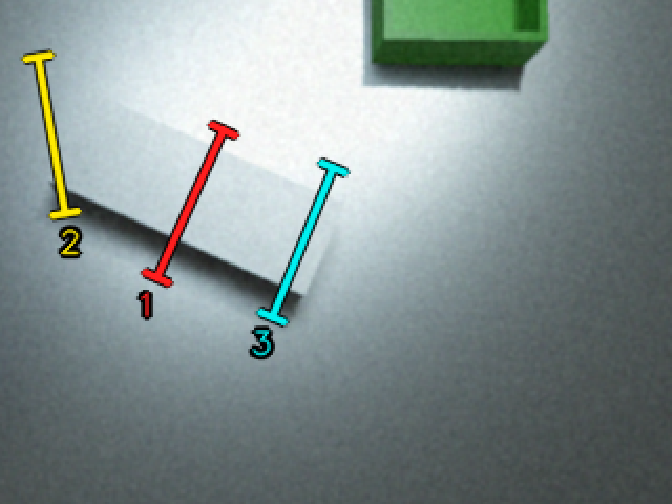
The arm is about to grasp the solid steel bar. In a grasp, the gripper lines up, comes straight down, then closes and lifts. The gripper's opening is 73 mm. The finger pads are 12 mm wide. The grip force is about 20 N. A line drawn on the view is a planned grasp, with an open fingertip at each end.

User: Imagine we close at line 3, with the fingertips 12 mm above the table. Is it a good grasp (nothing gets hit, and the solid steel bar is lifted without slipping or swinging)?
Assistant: No
